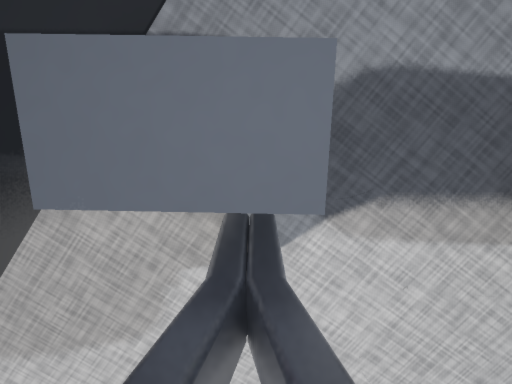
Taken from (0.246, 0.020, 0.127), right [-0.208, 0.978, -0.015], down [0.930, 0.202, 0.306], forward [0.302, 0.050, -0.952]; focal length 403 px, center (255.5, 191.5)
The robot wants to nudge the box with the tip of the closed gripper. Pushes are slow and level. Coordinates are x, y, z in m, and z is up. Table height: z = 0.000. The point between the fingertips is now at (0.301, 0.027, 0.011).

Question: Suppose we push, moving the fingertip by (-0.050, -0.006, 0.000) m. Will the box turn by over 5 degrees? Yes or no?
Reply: Yes

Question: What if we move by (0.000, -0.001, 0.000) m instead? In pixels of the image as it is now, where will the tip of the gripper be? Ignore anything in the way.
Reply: (245, 243)
